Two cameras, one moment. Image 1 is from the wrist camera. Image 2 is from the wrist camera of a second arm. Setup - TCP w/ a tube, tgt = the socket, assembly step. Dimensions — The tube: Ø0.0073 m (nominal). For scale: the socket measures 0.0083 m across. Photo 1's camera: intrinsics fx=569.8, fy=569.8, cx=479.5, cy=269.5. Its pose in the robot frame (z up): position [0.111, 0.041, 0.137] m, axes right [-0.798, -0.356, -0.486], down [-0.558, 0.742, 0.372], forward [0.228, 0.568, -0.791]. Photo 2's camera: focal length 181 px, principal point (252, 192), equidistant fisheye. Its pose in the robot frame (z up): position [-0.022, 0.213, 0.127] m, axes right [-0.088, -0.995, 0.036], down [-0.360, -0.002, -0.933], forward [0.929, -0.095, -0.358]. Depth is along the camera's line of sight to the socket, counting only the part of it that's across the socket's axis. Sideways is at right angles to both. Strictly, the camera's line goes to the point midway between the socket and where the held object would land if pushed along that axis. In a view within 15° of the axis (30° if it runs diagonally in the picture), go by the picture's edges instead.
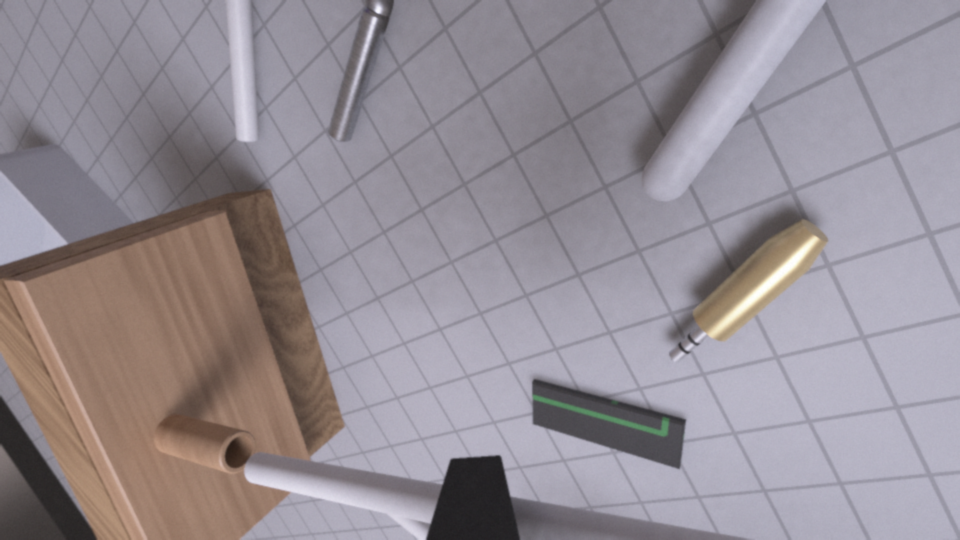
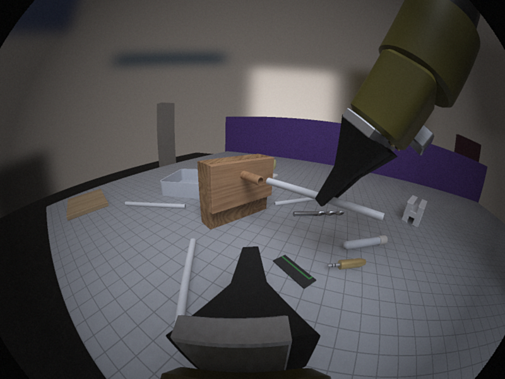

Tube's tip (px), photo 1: (257, 467)
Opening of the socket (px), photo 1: (238, 452)
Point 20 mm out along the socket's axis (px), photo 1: (290, 466)
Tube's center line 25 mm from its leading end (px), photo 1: (326, 481)
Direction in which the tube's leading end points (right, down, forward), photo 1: [-0.83, 0.06, 0.55]
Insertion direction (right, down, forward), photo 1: [-0.85, -0.01, 0.52]
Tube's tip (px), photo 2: (268, 181)
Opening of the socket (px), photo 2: (260, 181)
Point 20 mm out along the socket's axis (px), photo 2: (273, 186)
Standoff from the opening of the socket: 11.5 mm
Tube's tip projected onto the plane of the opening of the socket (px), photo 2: (260, 178)
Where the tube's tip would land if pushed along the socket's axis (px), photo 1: (228, 459)
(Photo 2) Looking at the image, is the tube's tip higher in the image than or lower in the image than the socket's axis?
Higher
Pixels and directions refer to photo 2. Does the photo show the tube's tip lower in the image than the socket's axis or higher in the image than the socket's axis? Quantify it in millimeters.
2.9 mm higher
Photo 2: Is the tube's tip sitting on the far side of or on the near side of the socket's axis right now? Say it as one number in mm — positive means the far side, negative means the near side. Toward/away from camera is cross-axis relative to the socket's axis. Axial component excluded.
-1.1
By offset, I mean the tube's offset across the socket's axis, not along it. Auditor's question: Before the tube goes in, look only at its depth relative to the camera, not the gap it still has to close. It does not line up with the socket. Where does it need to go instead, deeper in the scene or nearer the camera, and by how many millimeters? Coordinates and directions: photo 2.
Deeper in the scene, 1.1 mm
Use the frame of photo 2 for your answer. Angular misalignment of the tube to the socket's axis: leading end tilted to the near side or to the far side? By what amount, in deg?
4.3 degrees to the near side
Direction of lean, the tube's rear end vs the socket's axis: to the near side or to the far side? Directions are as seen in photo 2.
Far side
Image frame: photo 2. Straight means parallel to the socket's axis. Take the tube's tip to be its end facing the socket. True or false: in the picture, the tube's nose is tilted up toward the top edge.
False
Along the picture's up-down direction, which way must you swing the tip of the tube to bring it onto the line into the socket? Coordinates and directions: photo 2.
Upward
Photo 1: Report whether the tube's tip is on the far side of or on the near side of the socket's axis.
Near side
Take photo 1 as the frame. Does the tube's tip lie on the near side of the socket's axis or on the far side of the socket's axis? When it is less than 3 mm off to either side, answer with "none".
none
